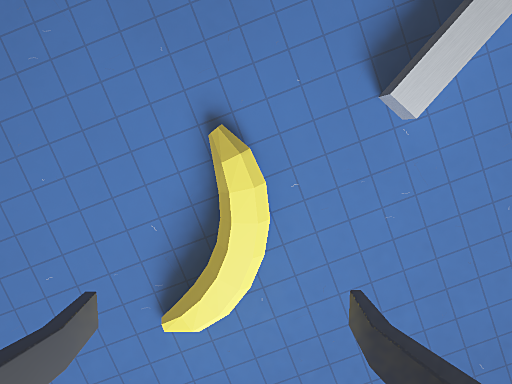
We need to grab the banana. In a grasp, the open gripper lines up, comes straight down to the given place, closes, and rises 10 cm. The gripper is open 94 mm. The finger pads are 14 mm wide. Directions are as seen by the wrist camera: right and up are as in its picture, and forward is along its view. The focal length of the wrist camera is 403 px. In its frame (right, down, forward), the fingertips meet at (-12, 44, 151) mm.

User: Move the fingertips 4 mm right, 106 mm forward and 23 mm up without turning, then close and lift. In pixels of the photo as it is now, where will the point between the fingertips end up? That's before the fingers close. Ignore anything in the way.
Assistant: (244, 224)

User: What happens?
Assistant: It's held firmly, and lifts cleanly.
